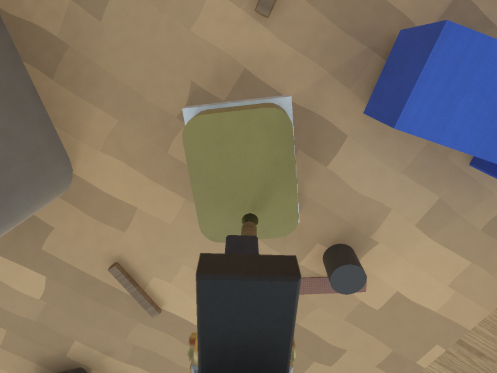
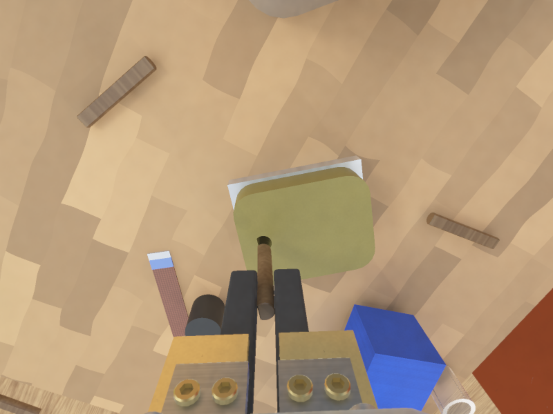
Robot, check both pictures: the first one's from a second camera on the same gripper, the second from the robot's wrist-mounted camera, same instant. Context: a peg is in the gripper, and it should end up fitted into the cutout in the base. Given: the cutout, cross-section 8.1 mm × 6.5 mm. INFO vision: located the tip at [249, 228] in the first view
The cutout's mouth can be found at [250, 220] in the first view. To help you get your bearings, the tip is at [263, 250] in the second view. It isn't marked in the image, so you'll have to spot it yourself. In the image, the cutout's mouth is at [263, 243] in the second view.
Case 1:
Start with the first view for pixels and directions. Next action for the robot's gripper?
It's lined up and straight, so push it straight in.
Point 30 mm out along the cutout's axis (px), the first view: [248, 255]
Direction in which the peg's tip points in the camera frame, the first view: [0.02, -0.37, 0.93]
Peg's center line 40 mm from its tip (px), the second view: [264, 306]
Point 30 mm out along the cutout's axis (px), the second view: [263, 278]
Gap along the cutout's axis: 7.3 mm
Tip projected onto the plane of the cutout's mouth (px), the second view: [263, 243]
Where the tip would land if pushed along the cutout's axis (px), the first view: [249, 220]
